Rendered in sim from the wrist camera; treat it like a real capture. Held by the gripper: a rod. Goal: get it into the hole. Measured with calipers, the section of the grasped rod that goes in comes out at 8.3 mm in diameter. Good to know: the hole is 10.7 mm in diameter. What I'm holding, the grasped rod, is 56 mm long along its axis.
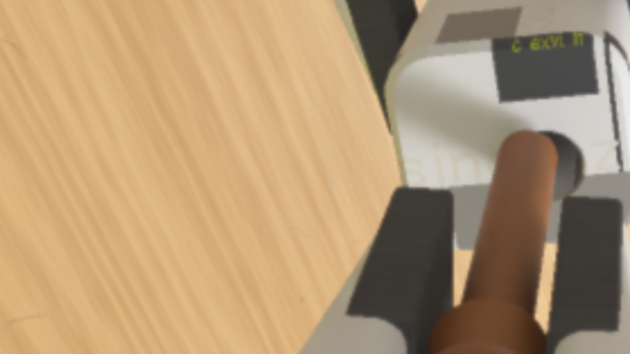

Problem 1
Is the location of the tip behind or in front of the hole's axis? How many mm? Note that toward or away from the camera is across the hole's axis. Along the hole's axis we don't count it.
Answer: In front, 2 mm
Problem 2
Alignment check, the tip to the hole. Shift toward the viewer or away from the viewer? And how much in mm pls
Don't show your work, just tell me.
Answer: Away, 2 mm
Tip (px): [527, 156]
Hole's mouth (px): [545, 166]
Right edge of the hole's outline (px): [582, 172]
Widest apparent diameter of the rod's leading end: 59 px
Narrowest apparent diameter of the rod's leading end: 53 px
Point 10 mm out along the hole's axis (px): [540, 198]
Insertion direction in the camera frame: [0.06, -0.35, 0.94]
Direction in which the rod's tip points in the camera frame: [0.06, -0.34, 0.94]
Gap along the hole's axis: 2 mm
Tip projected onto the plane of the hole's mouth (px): [529, 150]
